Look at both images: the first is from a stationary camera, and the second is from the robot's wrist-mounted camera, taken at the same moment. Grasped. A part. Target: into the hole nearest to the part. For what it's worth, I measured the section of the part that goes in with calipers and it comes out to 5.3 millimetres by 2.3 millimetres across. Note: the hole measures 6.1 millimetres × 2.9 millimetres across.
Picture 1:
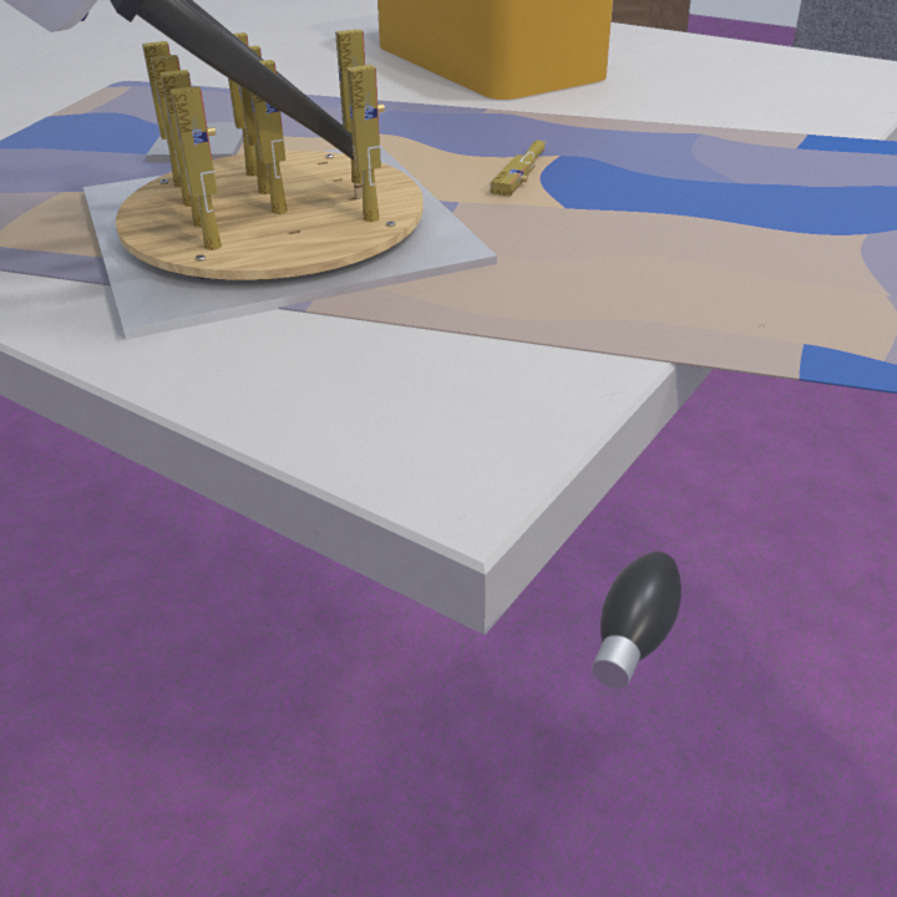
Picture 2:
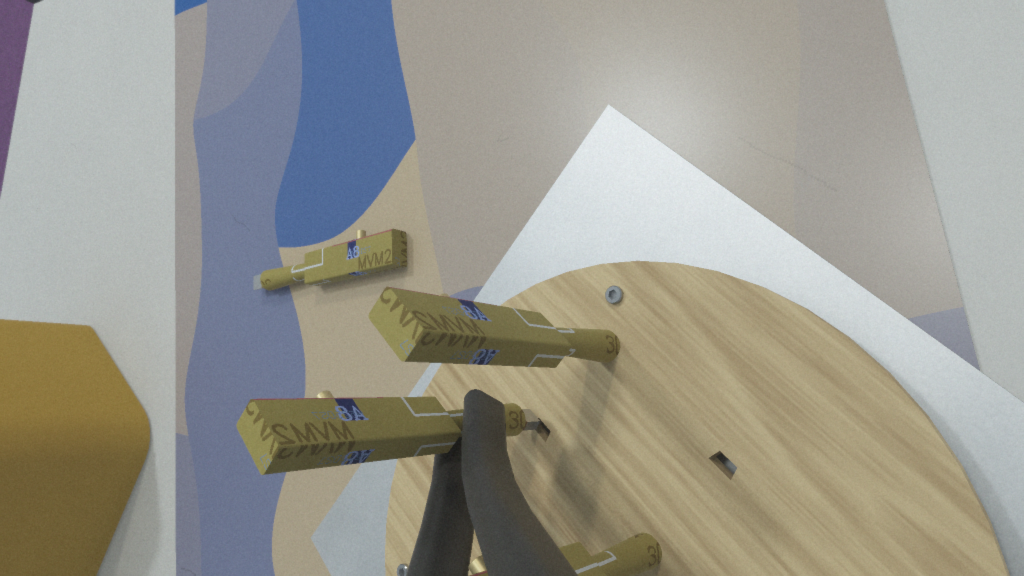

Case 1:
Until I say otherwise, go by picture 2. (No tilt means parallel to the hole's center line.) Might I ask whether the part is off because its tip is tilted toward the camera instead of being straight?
Yes
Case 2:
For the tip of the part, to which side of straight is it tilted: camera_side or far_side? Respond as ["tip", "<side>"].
["tip", "camera_side"]
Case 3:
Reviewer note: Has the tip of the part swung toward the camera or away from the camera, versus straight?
The tip has swung 2° toward the camera.
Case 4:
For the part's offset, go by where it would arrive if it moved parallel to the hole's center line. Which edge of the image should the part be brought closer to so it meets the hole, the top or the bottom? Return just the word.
bottom
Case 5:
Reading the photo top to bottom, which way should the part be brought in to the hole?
Toward the bottom
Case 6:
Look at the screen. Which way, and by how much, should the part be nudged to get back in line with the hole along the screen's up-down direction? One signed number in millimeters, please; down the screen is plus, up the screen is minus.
+2.6 mm
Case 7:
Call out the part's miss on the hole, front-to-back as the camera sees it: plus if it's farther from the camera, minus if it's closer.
+2.2 mm
